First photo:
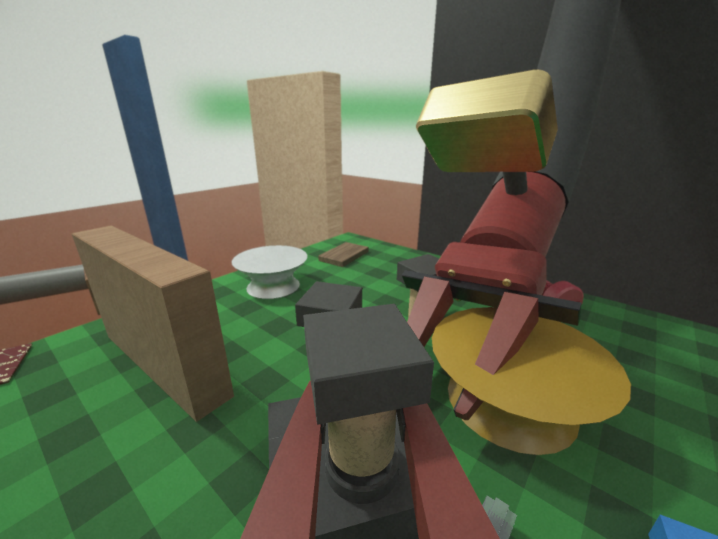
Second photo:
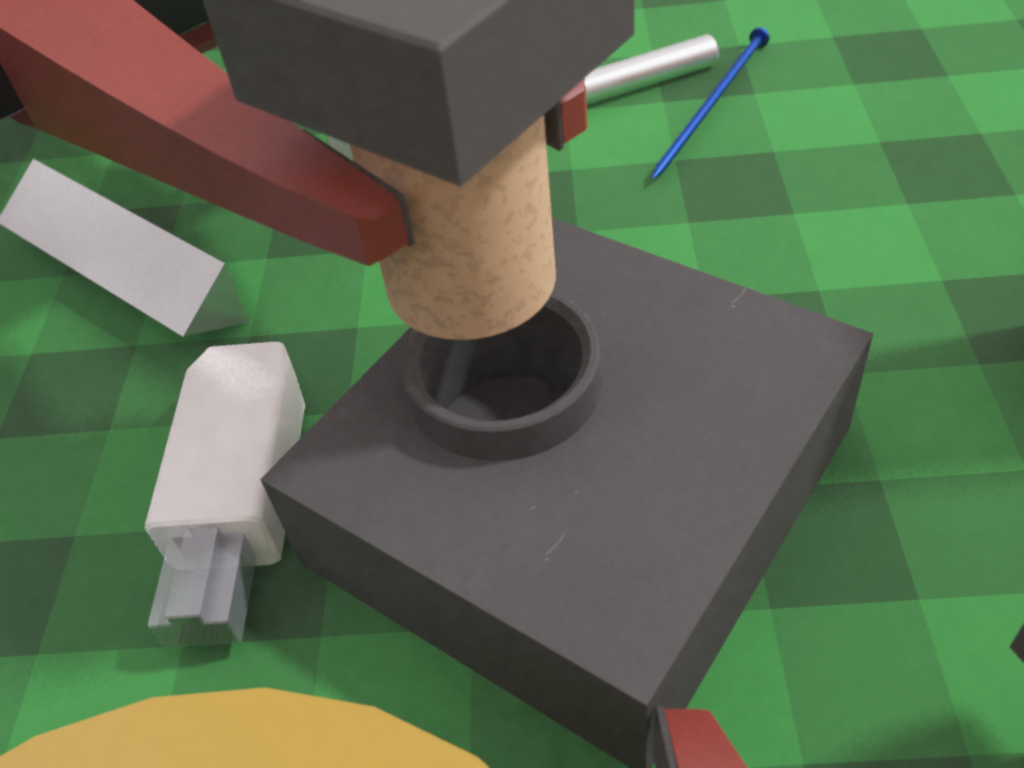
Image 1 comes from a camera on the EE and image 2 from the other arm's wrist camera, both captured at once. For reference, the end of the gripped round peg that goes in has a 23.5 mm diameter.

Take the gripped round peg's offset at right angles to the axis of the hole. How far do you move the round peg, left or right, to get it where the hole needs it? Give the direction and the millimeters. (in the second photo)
2.3 mm right
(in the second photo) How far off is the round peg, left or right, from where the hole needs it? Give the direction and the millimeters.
2.3 mm left
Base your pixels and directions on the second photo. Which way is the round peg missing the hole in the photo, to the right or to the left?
It's missing it to the left.
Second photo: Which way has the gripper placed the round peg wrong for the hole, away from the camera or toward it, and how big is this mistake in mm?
Away from the camera, 4.2 mm.
